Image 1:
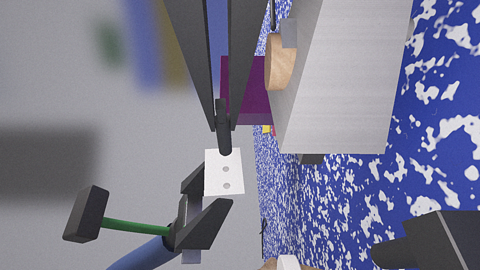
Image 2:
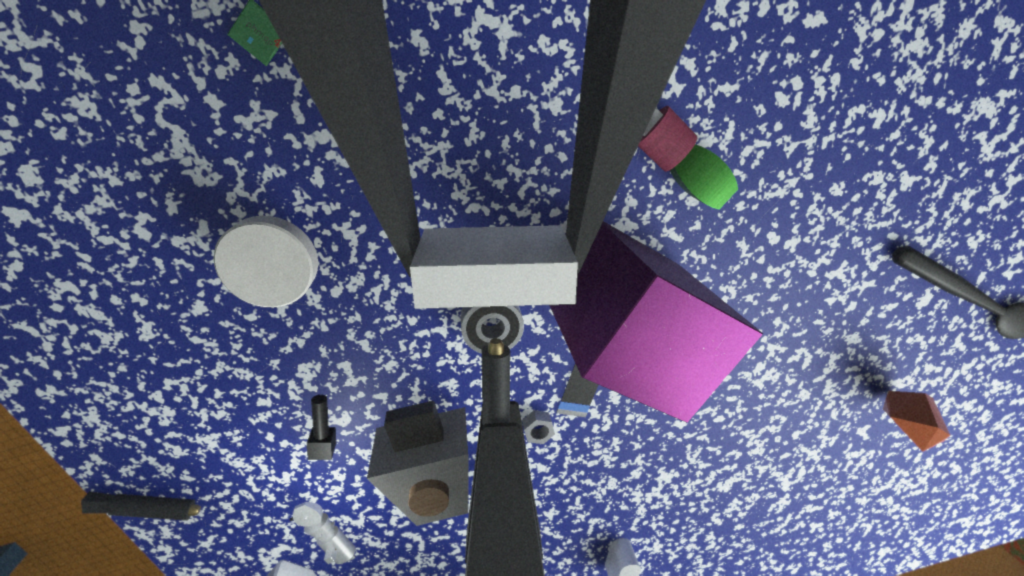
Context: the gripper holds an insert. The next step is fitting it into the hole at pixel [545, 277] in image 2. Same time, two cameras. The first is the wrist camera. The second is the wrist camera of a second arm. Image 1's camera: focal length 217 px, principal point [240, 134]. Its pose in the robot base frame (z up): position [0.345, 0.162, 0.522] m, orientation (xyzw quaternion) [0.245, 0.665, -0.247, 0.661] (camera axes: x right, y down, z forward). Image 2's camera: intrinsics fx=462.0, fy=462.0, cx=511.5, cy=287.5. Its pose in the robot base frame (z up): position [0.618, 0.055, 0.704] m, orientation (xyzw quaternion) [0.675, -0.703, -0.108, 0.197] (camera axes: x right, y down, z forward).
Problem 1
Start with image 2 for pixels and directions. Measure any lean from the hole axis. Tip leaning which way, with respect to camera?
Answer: Away from the camera.
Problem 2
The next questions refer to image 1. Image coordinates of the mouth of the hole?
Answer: [225, 154]
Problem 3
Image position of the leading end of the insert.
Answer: [225, 153]
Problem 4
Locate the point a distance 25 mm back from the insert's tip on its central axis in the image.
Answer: [224, 137]
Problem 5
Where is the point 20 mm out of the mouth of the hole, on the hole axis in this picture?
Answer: [224, 142]
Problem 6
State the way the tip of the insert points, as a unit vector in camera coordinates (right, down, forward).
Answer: [0.01, 0.63, 0.77]
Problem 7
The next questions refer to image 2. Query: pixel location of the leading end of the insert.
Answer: [495, 341]
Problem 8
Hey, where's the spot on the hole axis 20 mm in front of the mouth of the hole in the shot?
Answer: [544, 321]
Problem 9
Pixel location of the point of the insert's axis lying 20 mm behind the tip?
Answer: [495, 379]
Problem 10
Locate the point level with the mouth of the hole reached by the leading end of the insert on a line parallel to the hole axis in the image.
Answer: [494, 278]
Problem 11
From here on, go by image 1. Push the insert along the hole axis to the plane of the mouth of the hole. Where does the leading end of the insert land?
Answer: [226, 169]
